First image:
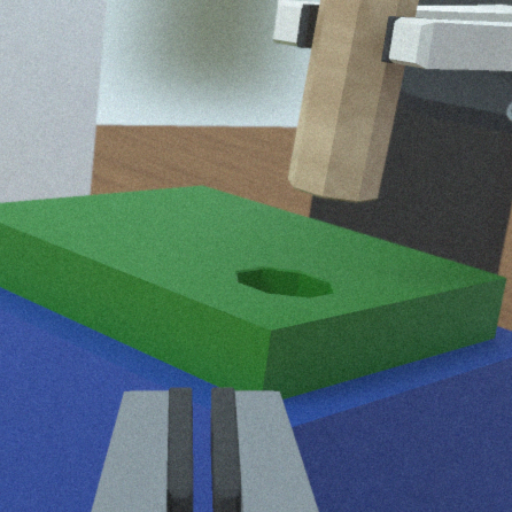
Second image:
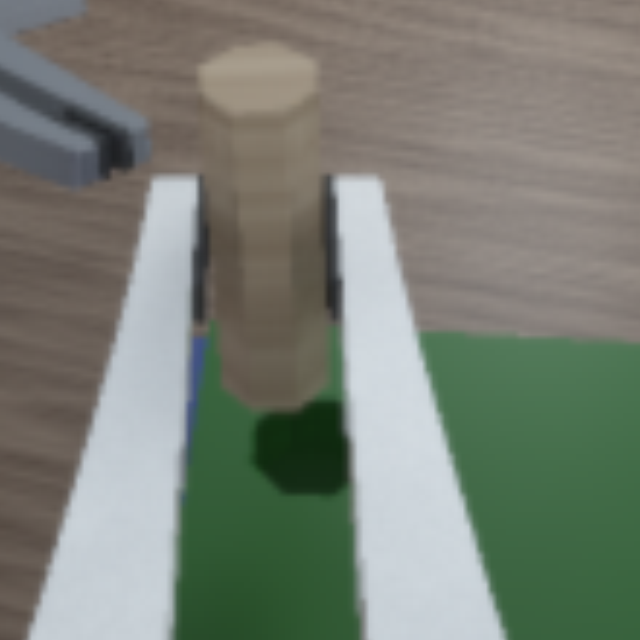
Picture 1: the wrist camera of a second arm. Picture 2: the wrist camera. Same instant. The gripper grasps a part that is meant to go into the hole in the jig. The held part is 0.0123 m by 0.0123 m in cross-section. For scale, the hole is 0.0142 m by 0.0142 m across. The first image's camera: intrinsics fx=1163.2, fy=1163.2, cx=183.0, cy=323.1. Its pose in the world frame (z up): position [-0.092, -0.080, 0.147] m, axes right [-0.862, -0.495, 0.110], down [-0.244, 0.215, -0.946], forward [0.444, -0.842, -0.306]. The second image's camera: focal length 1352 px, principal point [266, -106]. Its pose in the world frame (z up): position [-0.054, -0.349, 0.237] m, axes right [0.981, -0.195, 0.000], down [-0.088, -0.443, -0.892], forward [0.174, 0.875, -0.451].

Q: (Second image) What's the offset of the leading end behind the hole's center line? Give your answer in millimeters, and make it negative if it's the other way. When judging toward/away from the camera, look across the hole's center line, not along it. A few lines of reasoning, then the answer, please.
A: The second image: leading end at [276, 370], hole at [310, 444]
The first image: leading end at [331, 190], hole at [285, 281]
Let g be the gap along the axis, d the offset away from the second image's camera, and s the offset to the right in the second image
s ≈ -4.2 mm
In the second image it looks 7.8 mm out along the axis: 0.66 g + 0.75 d + 0.01 s = 7.8
In the first image it looks 14.0 mm out along the axis: 0.97 g - 0.21 d + 0.15 s = 14.0
Solving: g = 14.6 mm, d = -2.4 mm
Final answer: -2.4
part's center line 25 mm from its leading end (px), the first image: [366, 13]
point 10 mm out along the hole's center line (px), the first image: [294, 216]
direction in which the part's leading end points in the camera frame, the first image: [-0.15, 0.93, 0.34]
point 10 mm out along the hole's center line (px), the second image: [311, 385]
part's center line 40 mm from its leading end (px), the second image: [258, 86]
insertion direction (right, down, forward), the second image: [0.00, 0.89, 0.45]
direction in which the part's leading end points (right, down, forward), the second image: [0.05, 0.89, 0.45]
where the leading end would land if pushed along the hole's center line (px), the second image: [275, 458]
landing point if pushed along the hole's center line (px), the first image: [317, 287]
